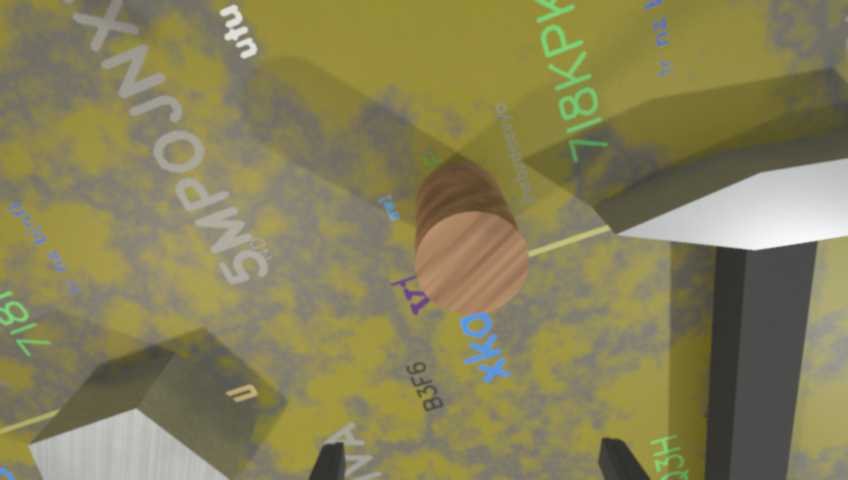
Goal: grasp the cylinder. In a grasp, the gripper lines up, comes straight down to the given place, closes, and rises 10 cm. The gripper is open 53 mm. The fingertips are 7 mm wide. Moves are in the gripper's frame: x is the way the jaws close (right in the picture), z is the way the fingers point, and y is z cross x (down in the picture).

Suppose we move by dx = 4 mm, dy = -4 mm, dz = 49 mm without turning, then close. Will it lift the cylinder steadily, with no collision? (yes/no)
no

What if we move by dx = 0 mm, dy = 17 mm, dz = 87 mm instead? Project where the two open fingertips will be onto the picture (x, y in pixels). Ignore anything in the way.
[377, 310] and [520, 307]

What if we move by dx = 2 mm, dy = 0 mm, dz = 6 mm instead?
[358, 431] and [599, 427]
